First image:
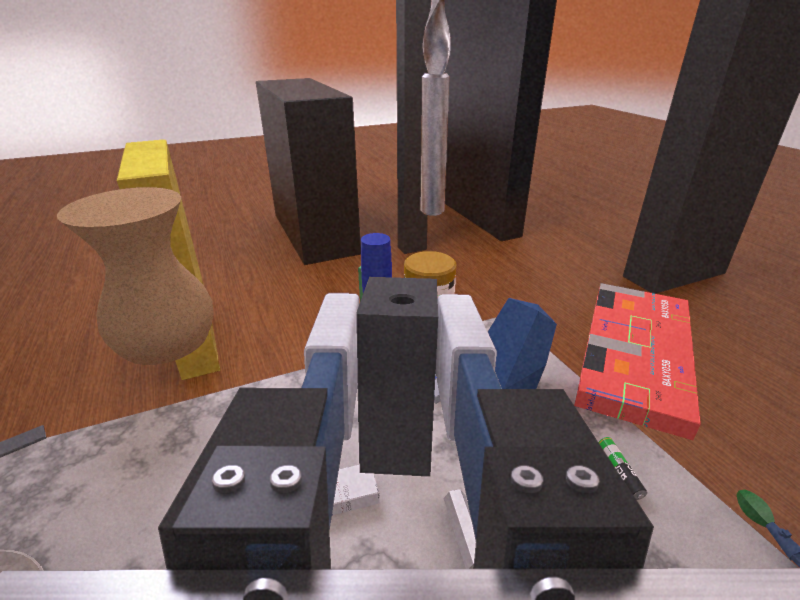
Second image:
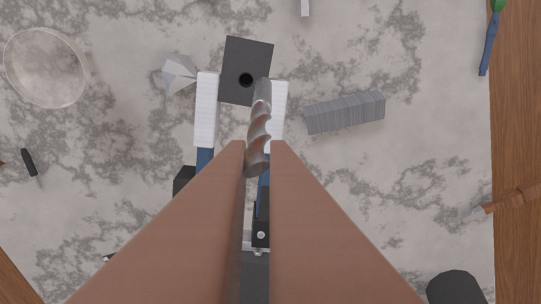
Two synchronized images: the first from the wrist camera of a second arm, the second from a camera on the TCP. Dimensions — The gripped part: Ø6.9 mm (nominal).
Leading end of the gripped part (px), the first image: [432, 212]
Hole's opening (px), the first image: [402, 299]
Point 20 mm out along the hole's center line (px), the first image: [403, 235]
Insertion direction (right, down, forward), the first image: [-0.01, 0.93, 0.38]
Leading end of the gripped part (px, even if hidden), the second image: [263, 84]
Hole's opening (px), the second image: [245, 80]
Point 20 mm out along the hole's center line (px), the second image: [244, 84]
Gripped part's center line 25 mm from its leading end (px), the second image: [262, 100]
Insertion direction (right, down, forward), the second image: [-0.04, -0.28, 0.96]
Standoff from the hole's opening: 26.5 mm
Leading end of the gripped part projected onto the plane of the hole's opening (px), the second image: [262, 79]
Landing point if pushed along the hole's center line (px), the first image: [429, 297]
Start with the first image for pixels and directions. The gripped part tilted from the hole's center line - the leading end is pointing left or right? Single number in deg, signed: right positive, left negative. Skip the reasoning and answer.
1
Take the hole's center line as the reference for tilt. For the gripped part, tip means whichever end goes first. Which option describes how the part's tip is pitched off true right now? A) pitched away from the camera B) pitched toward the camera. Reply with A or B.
A
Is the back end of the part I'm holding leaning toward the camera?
Yes.
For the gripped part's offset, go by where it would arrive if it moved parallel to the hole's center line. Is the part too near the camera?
No
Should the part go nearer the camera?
Yes
